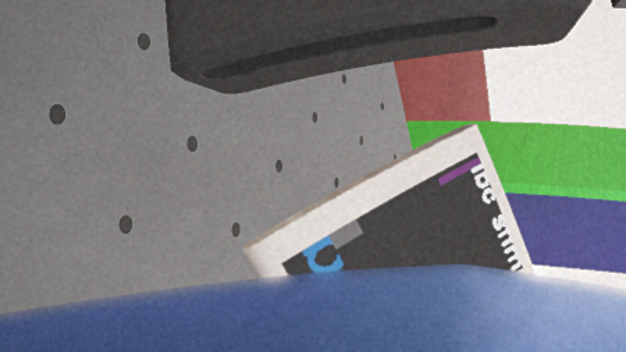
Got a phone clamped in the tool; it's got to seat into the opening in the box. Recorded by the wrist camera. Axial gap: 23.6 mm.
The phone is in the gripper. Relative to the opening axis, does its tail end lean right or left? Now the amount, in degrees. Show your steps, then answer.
Tip at (365, 177)
10 mm back along its center line: (388, 225)
If it were straight, that would be at (373, 231)
The difference has a component of 16.1 px right
At about 5.43 px/mm, that's 16.1 / 5.43 = 3.0 mm
Its tail end leans asin(3.0 / 10) = 17° that way, so its tip points left
Answer: 17° right
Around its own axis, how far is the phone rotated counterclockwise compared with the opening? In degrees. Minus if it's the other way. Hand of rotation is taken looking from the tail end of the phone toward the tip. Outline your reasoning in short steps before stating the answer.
Across its tip, its midline runs from (243, 247) to (470, 123)
Matched to the opening, that would run from (248, 234) to (495, 122)
So it's rolled about 31° clockwise
Answer: -31
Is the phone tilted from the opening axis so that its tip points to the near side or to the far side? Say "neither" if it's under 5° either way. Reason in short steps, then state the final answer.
If it were straight, the phone would be seen about 87° from end-on
It's seen about 97° from end-on
Its tail end leans 97 - 87 = 10° to the far side, so its tip points to the near side
Answer: near side
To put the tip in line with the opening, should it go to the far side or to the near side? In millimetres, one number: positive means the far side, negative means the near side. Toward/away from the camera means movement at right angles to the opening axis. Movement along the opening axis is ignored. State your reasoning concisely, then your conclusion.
Tip at (365, 177), opening at (343, 44)
Gap along the axis ≈ 23.6 mm
Pushed straight in, it lands at (348, 54)
Its miss has a component of 10.4 px to the far side
Scale that way ≈ 1.52 px/mm
Offset = 10.4 / 1.52 = 6.8 mm
Answer: -6.8
